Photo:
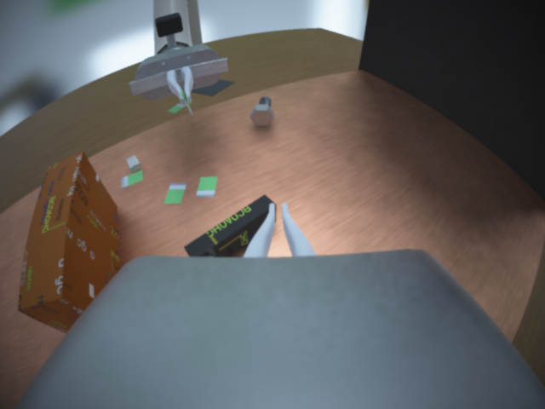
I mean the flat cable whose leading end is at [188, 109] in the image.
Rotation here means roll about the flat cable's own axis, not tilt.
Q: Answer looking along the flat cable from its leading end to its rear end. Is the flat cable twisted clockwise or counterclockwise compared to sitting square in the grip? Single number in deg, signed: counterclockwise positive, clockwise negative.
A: 14.6
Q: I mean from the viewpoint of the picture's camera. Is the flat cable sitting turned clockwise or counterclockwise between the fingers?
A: counterclockwise
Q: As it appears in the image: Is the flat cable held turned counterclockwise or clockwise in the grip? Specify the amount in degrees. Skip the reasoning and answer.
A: 14.6° counterclockwise
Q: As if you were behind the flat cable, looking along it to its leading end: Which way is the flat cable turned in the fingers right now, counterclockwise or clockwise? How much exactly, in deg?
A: 14.6° clockwise
